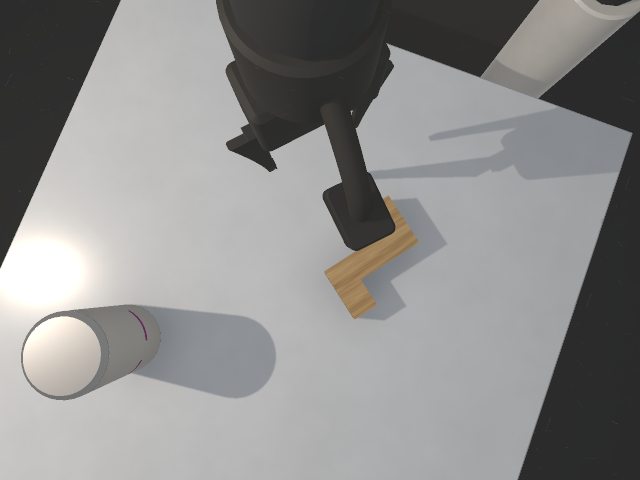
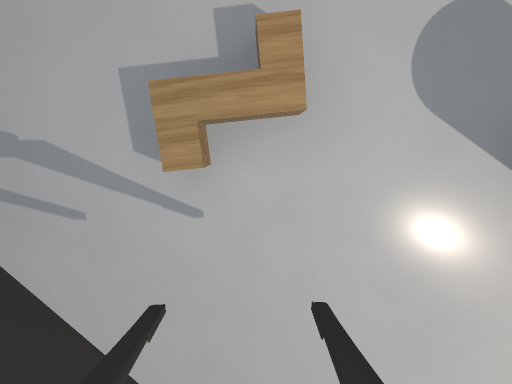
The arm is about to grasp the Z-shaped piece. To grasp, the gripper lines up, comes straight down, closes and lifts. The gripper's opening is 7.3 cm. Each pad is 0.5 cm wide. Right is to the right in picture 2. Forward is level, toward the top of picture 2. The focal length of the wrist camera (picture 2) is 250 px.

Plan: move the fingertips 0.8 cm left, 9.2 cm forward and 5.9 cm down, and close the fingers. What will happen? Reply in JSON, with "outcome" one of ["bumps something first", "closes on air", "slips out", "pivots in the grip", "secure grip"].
{"outcome": "bumps something first"}

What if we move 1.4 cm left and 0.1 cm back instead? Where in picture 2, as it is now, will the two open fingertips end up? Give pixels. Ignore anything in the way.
(138, 308) and (284, 306)

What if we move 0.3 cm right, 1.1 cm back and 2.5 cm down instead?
(185, 297) and (305, 295)
